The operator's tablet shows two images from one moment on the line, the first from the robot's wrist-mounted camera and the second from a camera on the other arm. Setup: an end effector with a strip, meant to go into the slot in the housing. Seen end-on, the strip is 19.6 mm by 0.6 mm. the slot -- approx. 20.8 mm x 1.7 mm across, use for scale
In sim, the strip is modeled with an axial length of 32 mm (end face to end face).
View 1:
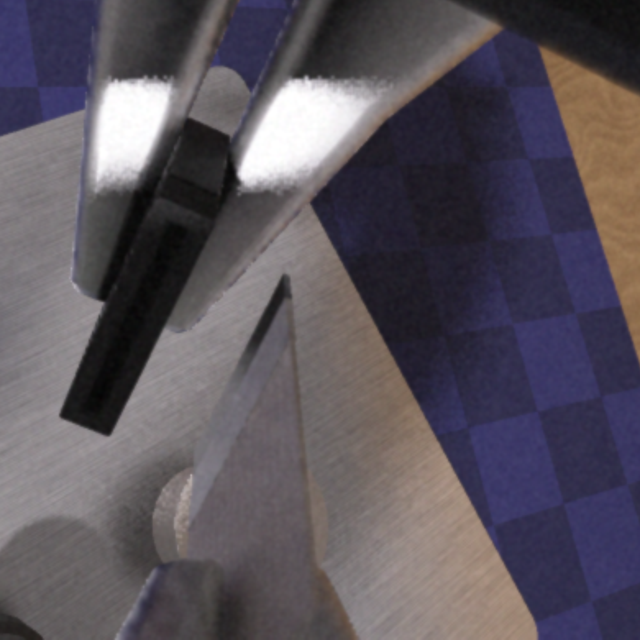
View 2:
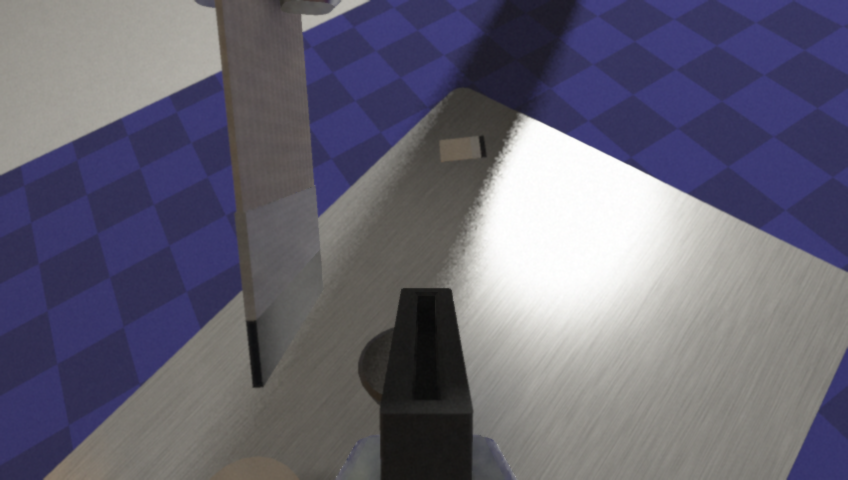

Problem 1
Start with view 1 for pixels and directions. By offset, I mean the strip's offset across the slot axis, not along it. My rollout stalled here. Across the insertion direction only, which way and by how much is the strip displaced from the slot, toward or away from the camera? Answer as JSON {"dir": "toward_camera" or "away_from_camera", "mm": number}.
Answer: {"dir": "away_from_camera", "mm": 2}

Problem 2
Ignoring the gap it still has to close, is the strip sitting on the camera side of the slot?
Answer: No

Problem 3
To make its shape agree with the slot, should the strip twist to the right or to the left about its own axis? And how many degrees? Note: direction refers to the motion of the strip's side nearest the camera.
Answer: right, 2°

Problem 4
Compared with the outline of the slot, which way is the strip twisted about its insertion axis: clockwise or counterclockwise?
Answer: It's twisted counterclockwise.

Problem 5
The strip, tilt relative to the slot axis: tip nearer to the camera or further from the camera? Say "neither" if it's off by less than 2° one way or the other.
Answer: neither

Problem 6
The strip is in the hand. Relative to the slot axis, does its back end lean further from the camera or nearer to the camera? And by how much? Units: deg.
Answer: further, 1°

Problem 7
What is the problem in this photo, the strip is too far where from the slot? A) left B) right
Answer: B

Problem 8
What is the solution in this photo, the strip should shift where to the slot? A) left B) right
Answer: A

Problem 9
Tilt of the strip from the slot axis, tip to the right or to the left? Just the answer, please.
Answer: left

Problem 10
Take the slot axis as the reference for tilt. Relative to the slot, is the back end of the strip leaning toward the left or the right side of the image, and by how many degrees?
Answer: Toward the right side, 2 degrees

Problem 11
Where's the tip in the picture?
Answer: [239, 366]

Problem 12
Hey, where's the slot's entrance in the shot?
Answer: [132, 325]

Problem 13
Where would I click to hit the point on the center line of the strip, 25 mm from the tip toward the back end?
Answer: [235, 613]

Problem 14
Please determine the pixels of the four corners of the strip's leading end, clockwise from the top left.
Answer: [281, 275], [288, 277], [202, 447], [196, 445]

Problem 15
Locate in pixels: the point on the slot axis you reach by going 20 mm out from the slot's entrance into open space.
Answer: [79, 488]

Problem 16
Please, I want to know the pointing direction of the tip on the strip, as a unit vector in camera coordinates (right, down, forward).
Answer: [0.01, -0.43, 0.90]

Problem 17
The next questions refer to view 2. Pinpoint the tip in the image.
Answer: [297, 326]

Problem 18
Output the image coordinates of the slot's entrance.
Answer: [426, 331]

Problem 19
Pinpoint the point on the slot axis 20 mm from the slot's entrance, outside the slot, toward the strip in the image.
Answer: [426, 65]

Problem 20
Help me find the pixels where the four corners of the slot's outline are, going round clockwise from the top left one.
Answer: [417, 292], [435, 292], [441, 397], [411, 397]

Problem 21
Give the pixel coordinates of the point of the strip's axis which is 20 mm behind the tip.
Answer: [273, 52]

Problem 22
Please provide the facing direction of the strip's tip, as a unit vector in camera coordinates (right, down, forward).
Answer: [0.04, 0.99, 0.17]

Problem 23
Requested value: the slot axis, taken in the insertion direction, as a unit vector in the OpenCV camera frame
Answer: [0.00, 0.99, 0.17]

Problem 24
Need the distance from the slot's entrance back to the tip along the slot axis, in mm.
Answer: 1 mm

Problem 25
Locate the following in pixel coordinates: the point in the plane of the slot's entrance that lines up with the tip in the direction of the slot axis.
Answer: [297, 335]

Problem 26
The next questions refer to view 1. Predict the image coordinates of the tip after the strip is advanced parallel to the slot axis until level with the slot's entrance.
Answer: [240, 361]
